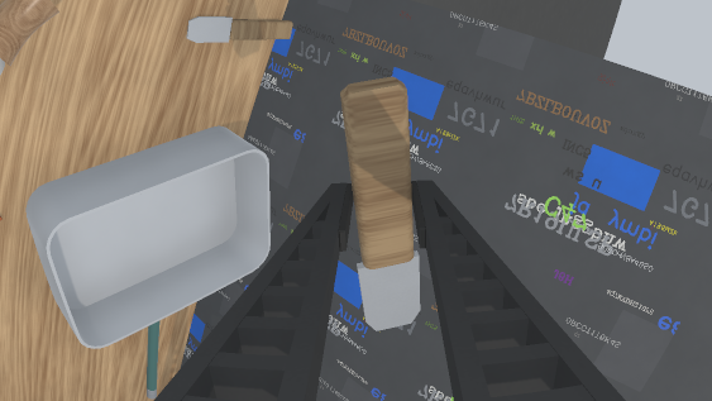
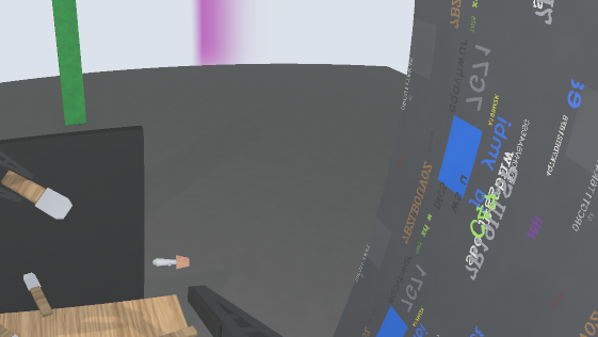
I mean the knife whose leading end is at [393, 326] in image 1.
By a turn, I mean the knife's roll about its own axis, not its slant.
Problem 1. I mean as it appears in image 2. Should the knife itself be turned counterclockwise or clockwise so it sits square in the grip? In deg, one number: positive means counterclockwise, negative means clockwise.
+12

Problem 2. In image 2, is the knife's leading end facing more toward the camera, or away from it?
toward

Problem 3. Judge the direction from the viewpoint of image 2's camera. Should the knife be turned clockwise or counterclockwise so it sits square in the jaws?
counterclockwise

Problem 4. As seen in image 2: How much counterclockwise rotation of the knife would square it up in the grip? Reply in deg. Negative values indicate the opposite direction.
+12

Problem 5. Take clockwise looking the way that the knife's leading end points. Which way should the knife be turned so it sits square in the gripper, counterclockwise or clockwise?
clockwise
